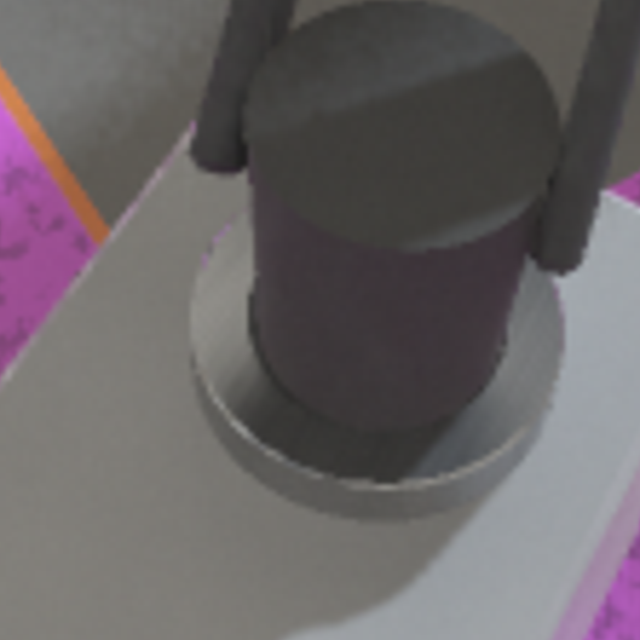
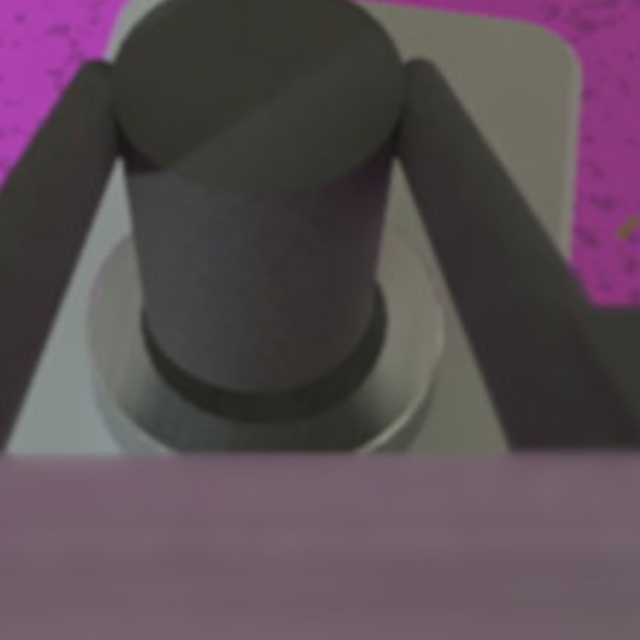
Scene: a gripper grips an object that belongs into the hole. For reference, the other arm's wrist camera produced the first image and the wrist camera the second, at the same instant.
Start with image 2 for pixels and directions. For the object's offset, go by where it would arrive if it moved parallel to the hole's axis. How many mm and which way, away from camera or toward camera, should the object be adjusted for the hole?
1.7 mm toward the camera.
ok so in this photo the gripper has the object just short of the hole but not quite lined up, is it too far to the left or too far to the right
too far to the left
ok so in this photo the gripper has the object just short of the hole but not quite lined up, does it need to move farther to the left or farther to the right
farther to the right
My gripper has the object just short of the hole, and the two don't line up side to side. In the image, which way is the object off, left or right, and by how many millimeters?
Left, 0.7 mm
